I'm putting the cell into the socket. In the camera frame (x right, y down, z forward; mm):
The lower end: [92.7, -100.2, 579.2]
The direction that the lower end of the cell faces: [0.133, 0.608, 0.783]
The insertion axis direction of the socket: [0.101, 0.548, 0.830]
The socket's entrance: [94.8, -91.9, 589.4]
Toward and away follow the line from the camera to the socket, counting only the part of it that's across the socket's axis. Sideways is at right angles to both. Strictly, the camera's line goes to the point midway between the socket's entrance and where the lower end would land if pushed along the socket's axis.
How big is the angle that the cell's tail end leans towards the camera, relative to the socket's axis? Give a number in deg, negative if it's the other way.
-4
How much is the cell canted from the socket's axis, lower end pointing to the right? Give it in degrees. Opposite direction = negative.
2
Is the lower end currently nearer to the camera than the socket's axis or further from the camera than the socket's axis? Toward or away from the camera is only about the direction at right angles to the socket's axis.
Further
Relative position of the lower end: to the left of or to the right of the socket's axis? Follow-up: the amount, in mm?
0.9 mm left
